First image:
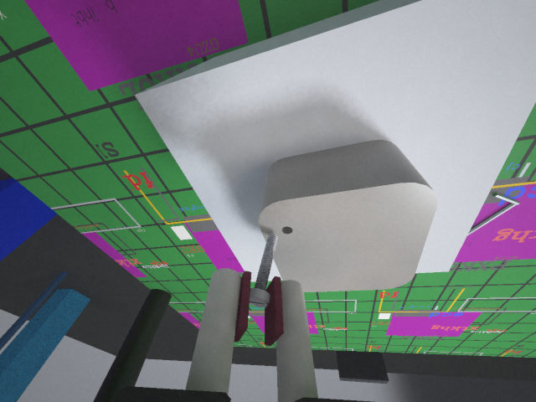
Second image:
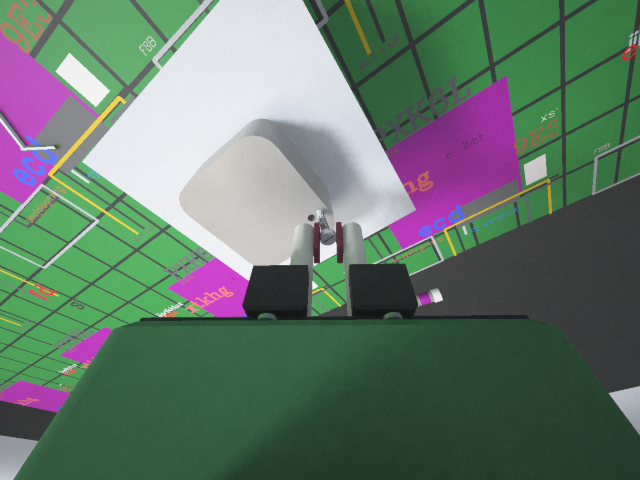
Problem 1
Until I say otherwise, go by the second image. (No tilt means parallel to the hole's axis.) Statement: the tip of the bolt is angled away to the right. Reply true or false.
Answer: false
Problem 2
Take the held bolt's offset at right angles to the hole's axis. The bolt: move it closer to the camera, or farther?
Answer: Farther
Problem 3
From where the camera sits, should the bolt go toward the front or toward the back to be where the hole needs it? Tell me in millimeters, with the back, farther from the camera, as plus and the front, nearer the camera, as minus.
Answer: +4 mm
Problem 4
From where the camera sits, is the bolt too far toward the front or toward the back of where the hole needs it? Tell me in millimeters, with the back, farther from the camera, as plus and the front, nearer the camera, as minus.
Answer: -4 mm
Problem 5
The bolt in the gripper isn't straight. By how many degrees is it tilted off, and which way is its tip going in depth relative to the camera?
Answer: 5°, tip away from the camera
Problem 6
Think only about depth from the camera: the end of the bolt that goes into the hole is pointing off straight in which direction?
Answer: Away from the camera
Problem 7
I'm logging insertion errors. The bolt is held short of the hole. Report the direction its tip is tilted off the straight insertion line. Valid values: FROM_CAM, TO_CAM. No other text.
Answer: FROM_CAM
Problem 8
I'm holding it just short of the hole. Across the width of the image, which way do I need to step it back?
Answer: To the left.
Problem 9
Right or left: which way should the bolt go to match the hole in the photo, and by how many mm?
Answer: Left, 4 mm
